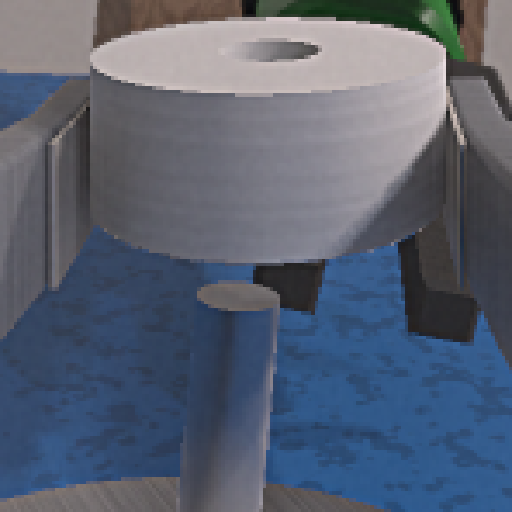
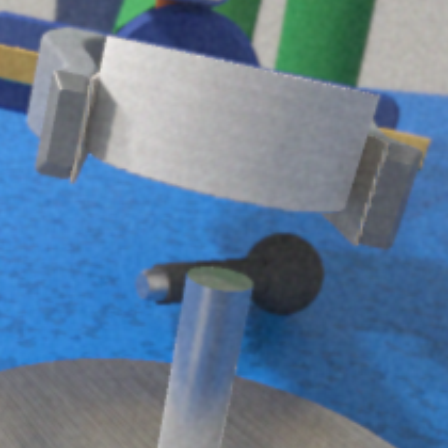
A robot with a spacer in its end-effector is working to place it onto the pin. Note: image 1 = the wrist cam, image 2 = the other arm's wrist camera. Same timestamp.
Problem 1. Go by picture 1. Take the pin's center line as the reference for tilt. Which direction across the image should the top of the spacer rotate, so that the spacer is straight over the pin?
Right
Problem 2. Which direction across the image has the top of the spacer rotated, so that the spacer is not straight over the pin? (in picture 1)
Left
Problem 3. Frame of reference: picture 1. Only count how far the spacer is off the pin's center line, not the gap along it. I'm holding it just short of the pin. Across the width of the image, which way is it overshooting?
To the right.
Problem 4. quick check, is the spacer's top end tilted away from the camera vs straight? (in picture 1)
no
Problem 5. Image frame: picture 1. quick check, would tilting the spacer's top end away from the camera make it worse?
no
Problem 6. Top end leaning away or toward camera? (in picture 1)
toward
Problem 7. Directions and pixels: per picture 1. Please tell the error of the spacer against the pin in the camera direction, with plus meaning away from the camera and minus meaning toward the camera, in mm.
-7.3 mm
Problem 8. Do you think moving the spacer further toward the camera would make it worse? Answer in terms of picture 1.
Yes
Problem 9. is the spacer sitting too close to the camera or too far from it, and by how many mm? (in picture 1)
too close to the camera, 7.3 mm
